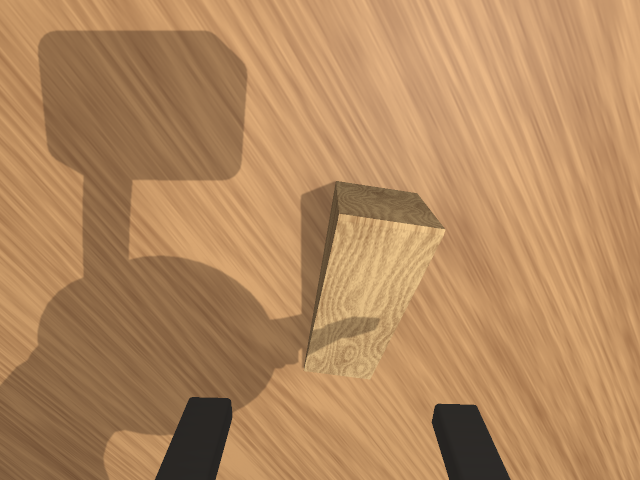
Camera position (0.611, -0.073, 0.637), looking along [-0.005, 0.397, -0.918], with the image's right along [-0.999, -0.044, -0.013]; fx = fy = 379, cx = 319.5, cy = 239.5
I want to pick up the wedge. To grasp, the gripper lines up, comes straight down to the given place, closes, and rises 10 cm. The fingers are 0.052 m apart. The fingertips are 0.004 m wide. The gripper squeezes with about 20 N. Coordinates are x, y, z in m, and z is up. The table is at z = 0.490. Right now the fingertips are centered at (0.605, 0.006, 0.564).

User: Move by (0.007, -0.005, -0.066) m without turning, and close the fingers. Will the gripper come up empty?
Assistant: Yes.
